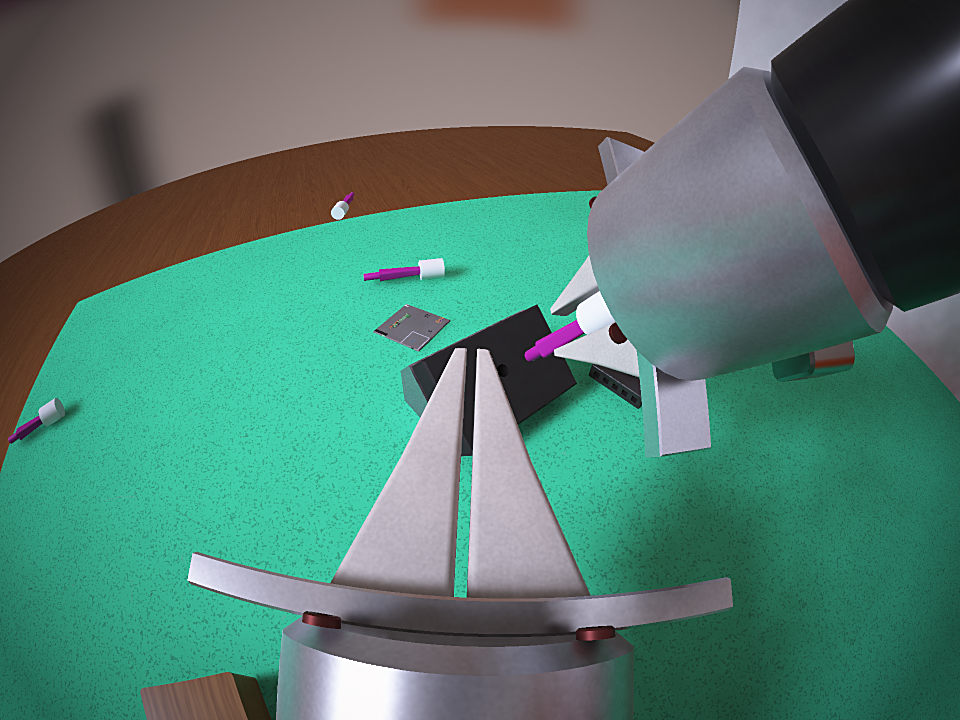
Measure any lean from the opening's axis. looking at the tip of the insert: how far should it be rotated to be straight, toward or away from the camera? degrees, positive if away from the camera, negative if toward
+2°
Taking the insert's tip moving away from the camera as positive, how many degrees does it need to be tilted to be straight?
2°
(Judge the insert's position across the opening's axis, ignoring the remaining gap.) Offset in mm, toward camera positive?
-6.9 mm
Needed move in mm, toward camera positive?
6.9 mm
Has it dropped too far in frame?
No
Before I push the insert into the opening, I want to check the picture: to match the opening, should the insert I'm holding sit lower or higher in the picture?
lower
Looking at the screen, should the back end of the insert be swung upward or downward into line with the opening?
downward
